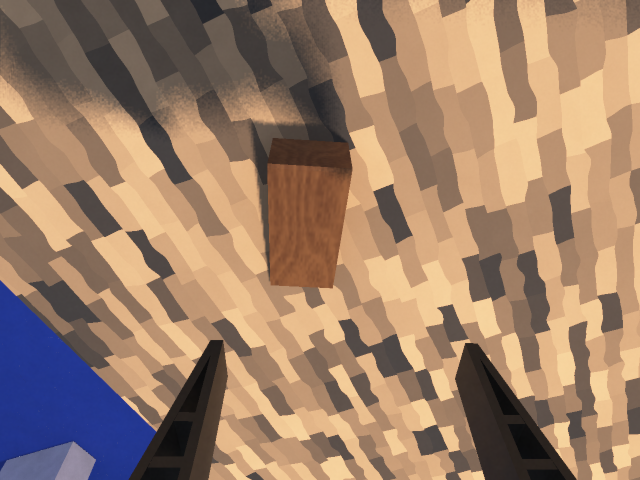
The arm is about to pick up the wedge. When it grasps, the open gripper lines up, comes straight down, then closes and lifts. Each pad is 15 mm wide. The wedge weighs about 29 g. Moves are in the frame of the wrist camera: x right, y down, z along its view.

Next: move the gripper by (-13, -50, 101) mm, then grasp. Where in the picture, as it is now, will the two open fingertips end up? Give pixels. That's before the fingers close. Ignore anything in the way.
(241, 205) and (372, 208)

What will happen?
It's held firmly, and lifts cleanly.

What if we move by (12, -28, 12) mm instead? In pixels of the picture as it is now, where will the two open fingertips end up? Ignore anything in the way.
(274, 258) and (487, 262)

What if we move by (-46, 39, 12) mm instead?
(84, 478) and (300, 479)

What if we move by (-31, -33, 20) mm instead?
(141, 241) and (344, 244)

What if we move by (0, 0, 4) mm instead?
(228, 355) and (455, 357)
